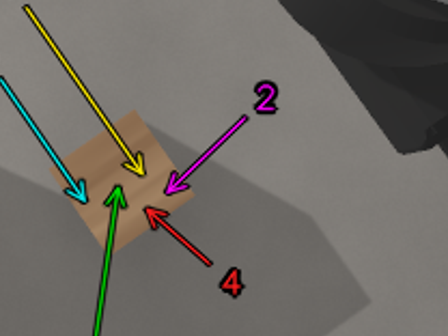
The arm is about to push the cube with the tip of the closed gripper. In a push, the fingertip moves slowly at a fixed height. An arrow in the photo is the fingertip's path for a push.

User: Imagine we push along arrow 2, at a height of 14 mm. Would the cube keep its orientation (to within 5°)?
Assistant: No.
